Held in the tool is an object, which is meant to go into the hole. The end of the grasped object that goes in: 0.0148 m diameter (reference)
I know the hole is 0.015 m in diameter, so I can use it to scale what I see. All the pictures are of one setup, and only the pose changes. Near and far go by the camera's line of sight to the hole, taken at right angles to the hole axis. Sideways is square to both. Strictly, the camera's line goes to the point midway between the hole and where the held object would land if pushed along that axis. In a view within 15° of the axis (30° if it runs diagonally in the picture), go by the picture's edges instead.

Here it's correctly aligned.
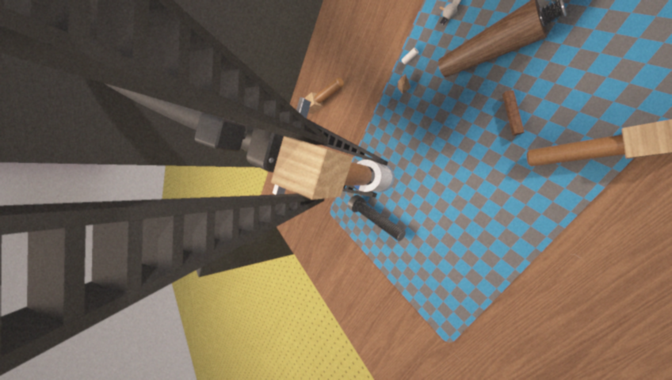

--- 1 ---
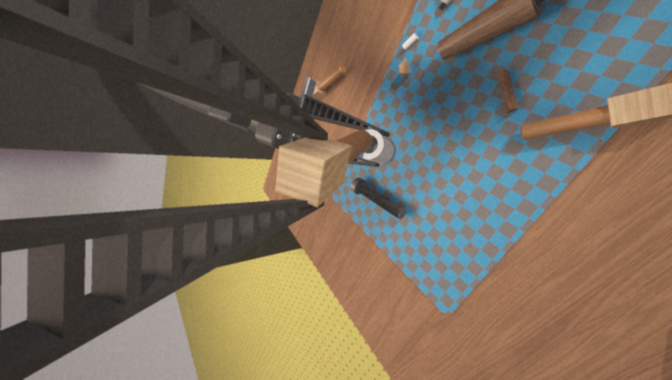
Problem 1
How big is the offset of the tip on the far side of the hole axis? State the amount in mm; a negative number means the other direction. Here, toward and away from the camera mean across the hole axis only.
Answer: -3.4
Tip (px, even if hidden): (362, 140)
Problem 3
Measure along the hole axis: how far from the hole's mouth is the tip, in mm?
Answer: Unclear from this far: probably 18 to 40 mm. A closer look would settle it.

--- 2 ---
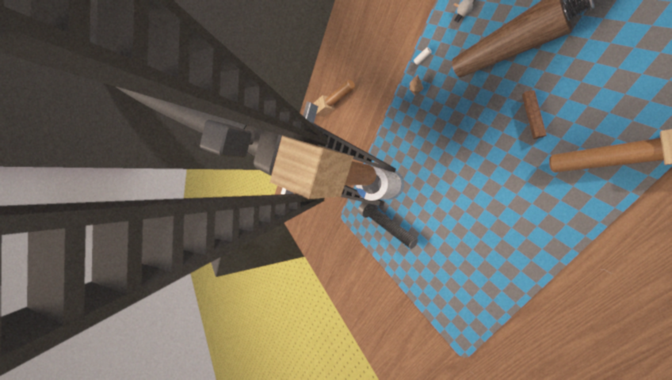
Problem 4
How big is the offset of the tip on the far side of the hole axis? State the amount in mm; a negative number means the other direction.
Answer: 3.6
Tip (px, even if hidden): (366, 175)
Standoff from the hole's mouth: 0.8 mm

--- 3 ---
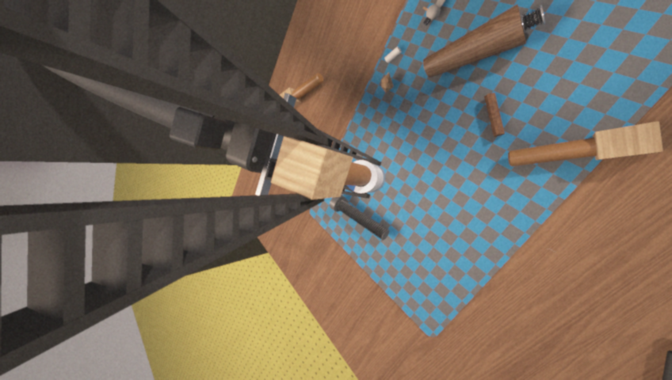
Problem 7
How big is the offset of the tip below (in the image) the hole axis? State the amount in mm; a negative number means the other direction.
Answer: -1.0
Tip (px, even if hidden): (362, 175)
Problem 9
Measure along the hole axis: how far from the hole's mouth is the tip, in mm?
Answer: Unclear when looking along the axis: probably 0 to 13 mm. A look from the side would help.

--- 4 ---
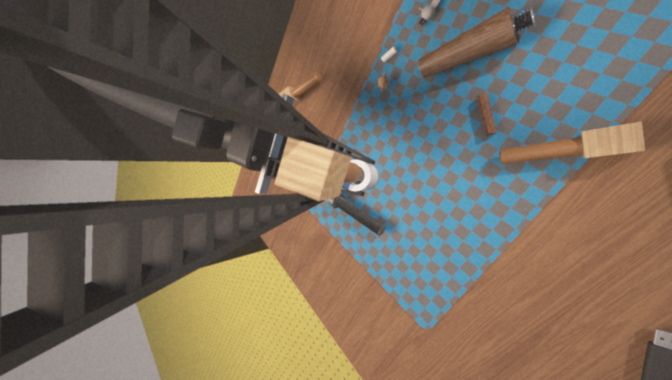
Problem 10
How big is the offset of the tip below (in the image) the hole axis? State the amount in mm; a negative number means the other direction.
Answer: -1.8
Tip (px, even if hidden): (351, 172)
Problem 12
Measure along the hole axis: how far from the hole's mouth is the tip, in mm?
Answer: Unclear when looking along the axis: probably 0 to 20 mm. A look from the side would help.

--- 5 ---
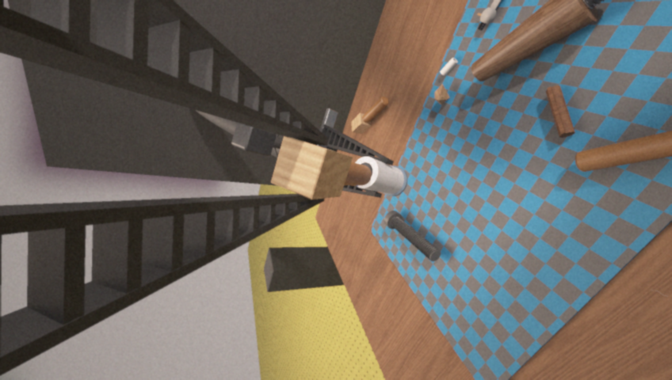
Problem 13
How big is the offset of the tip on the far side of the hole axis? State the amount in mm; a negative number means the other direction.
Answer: -3.3
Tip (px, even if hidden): (362, 175)
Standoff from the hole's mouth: 5.9 mm

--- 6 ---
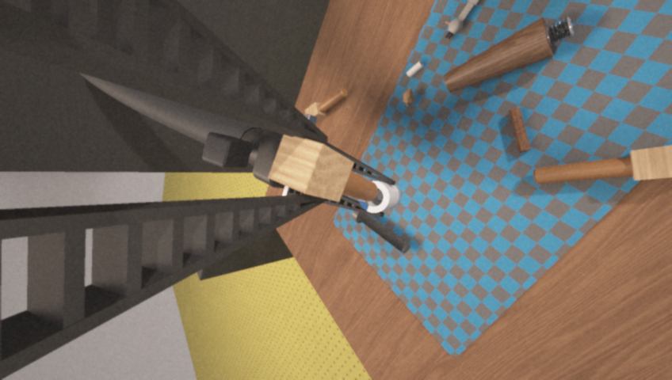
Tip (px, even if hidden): (368, 191)
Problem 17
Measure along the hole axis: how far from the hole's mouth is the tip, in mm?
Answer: Unclear from this far: probably 3 to 24 mm. A closer look would settle it.

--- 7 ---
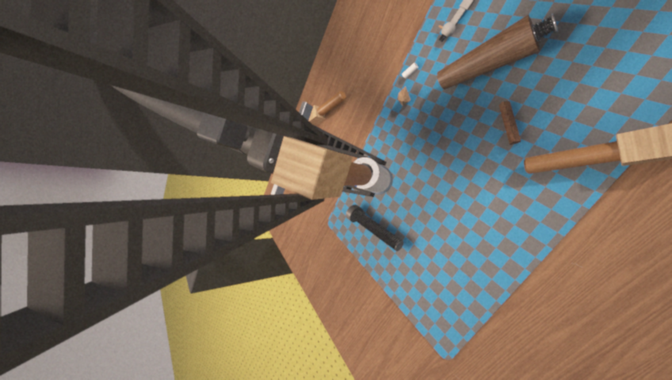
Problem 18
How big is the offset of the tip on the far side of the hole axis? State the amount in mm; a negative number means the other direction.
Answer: -2.6
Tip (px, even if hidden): (362, 175)
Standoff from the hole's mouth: 8.1 mm
